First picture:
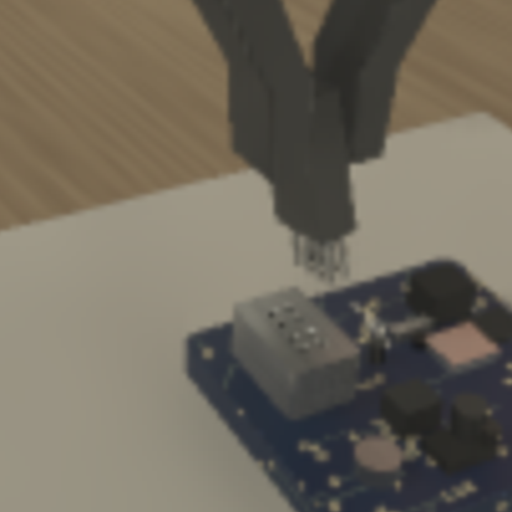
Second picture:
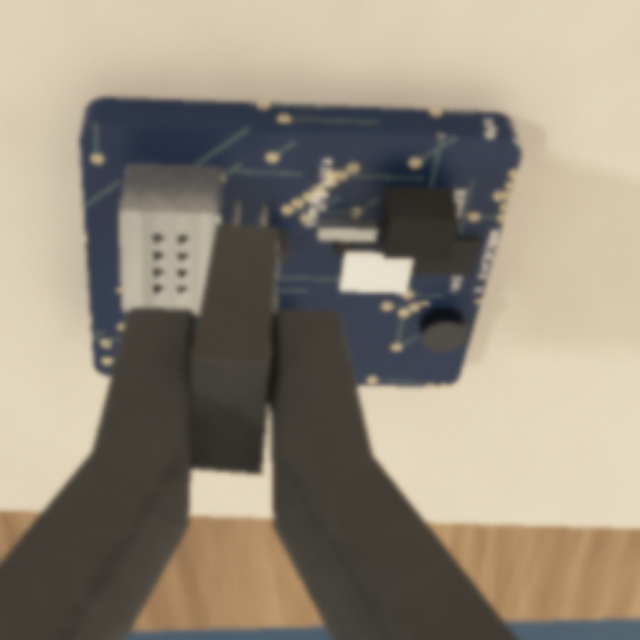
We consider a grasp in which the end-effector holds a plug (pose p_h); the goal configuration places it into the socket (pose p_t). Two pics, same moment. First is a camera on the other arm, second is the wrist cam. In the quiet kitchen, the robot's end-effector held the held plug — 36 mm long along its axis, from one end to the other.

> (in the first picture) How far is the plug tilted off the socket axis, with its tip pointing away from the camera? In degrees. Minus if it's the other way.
-9
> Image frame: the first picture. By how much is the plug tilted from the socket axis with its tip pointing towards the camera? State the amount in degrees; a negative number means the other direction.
9
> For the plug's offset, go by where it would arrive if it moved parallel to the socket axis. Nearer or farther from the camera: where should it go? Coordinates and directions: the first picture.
nearer
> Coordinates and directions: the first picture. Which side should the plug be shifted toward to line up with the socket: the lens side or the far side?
the lens side
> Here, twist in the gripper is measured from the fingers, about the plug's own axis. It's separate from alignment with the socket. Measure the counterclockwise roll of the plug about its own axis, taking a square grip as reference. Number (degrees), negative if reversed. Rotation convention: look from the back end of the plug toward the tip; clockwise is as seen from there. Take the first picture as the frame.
-1
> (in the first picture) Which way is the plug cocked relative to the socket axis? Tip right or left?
Right
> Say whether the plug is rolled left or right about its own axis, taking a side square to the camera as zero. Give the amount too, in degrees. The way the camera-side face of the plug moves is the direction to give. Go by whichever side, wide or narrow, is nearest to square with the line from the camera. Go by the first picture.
Hard to tell from this view: somewhere between 16° right and 45° right. I'd look again from closer, or from another side.
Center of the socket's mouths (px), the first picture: (295, 327)
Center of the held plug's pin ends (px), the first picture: (322, 271)
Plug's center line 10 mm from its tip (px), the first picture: (315, 221)
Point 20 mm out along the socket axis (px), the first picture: (304, 231)
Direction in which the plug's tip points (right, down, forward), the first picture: [0.15, 0.97, 0.20]
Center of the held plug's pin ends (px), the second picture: (251, 238)
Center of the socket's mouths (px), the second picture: (169, 265)
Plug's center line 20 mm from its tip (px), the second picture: (239, 326)
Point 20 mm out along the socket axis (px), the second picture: (161, 380)
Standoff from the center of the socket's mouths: 2.9 mm
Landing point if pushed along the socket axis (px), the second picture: (251, 223)
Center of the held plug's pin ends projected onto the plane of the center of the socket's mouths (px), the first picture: (321, 284)
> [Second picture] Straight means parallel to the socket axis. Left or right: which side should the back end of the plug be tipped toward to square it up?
Right
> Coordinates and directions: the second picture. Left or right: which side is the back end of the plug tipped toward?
Left
